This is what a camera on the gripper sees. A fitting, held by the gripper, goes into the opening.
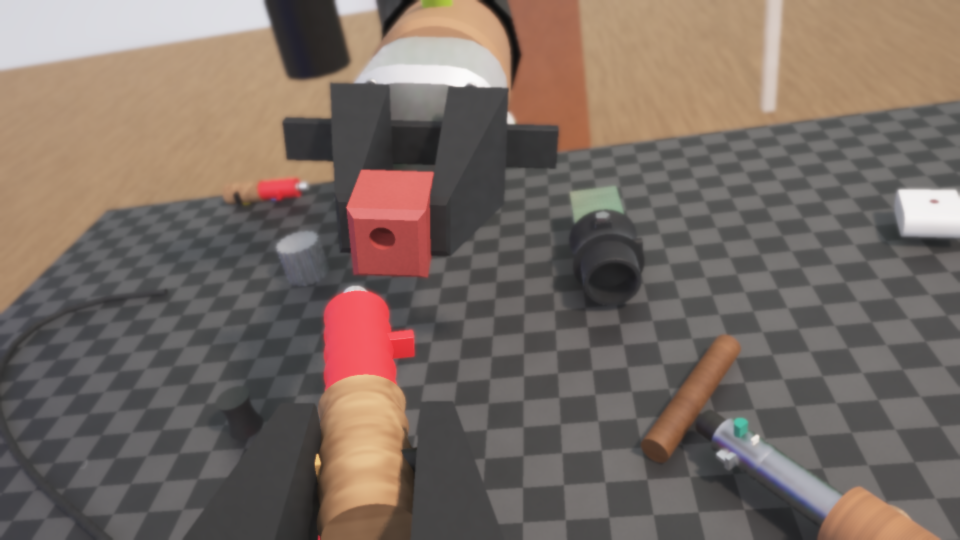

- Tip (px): x=355, y=295
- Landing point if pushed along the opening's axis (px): x=373, y=236
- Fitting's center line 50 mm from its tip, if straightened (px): x=298, y=480
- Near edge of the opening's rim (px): x=385, y=228
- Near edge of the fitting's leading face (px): x=358, y=285
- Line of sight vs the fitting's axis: 35°
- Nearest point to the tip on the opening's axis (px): x=365, y=298

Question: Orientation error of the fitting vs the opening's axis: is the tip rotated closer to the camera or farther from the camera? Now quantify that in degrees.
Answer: Farther, 5°

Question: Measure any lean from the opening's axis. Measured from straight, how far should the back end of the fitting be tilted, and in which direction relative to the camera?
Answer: 5°, away from the camera
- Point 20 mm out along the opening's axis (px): x=368, y=285
